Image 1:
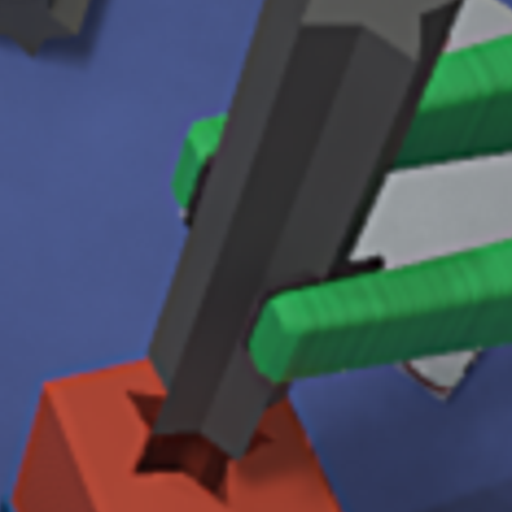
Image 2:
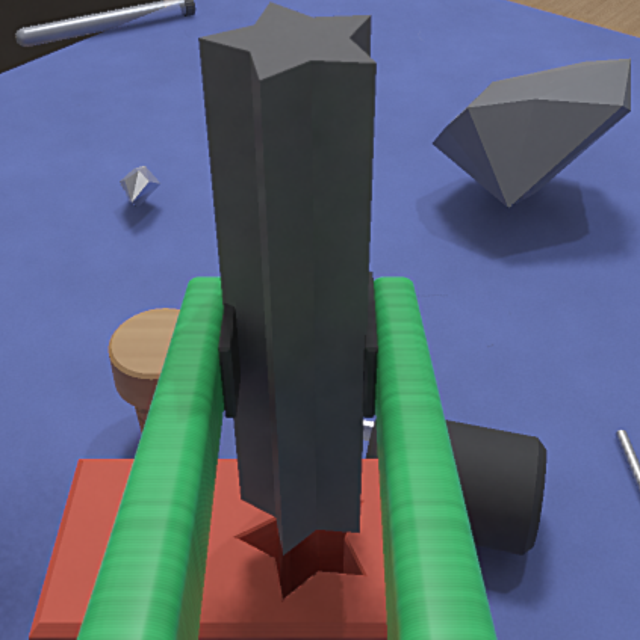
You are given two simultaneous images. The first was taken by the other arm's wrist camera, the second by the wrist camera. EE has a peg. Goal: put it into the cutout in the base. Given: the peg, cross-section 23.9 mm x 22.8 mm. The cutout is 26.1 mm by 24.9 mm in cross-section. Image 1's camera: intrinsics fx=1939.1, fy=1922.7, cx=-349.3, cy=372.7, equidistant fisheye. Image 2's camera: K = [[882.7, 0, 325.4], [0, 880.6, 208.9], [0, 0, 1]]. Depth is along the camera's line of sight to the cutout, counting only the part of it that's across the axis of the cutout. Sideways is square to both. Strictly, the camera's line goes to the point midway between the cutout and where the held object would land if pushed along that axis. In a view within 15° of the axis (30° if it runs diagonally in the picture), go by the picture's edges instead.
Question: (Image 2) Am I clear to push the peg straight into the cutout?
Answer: Yes. It's lined up and straight, so push it straight in.
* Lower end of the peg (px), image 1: (209,396)
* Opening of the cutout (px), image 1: (195,433)
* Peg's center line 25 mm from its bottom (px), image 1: (245,310)
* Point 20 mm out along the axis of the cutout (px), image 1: (222,370)
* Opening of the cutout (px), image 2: (306,537)
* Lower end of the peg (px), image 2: (305,499)
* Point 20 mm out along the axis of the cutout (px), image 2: (305,473)
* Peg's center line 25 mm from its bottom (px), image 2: (303,411)
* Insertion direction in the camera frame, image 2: [0.00, 0.81, 0.58]
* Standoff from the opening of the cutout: 11.9 mm
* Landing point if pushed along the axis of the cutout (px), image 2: (306,536)
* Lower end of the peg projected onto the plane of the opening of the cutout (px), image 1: (194,433)
